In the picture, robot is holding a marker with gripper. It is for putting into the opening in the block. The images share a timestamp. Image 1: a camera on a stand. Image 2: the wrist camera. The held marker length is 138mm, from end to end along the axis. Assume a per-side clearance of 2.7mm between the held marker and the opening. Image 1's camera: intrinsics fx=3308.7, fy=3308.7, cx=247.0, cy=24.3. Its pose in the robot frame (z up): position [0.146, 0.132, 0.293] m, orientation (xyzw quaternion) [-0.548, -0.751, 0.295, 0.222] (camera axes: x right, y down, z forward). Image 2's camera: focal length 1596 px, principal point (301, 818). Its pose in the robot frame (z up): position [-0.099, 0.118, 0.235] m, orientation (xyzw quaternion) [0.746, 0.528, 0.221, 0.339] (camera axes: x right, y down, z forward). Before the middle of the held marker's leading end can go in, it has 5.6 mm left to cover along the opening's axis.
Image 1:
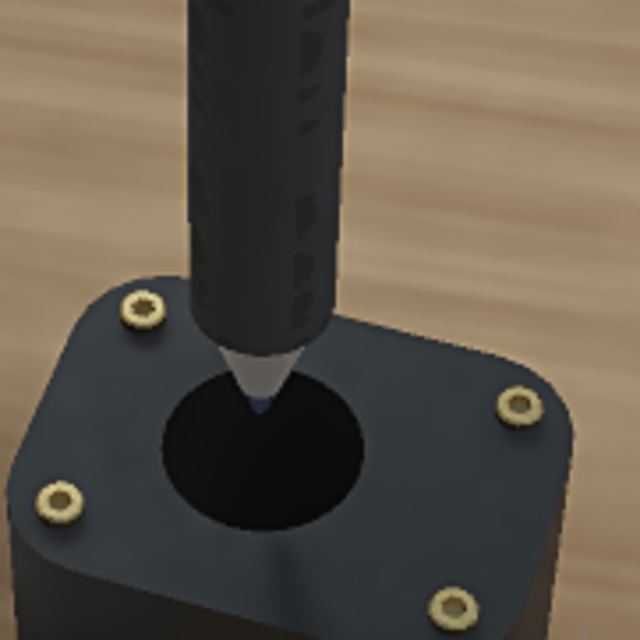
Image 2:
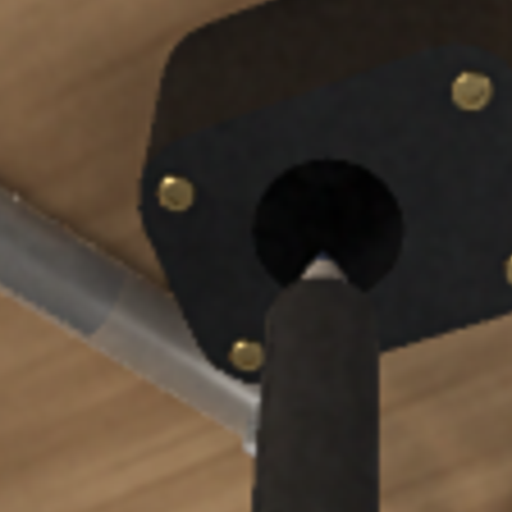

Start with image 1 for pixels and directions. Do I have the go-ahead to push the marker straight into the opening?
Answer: Yes. It's lined up and straight, so slide it straight in.
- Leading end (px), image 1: (259, 407)
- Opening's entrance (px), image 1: (263, 447)
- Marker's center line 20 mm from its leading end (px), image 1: (263, 256)
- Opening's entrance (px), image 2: (328, 232)
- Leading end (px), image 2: (324, 258)
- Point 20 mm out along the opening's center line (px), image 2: (324, 325)
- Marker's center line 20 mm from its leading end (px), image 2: (320, 355)
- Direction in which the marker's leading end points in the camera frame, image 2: [0.03, -0.74, 0.67]
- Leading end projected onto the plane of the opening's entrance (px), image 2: (325, 233)
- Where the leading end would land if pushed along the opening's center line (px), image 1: (259, 446)
